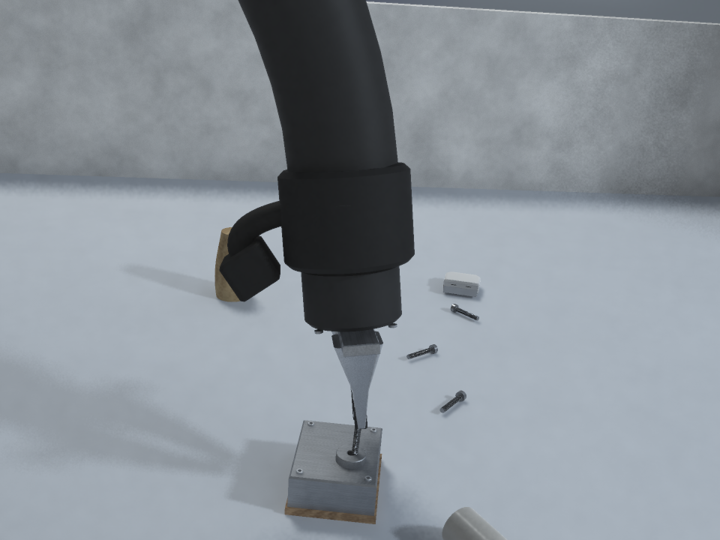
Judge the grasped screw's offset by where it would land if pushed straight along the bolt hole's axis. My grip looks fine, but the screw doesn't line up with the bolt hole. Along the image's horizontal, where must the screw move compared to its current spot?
To the left of it.
